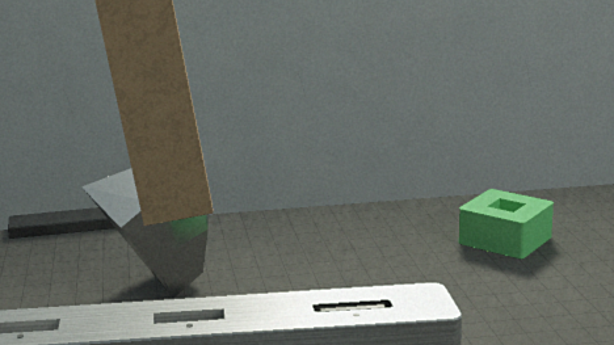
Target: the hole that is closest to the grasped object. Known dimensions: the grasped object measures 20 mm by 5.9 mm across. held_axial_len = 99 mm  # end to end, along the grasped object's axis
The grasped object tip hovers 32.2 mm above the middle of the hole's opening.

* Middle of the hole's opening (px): (189, 316)
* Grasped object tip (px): (178, 216)
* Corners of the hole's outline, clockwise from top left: (153, 312), (223, 308), (225, 319), (153, 323)
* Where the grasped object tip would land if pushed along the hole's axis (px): (184, 317)
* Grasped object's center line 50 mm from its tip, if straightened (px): (169, 44)

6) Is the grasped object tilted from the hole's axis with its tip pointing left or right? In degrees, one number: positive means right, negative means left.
7.8

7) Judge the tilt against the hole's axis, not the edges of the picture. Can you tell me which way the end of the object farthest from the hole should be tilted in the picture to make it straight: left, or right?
Right
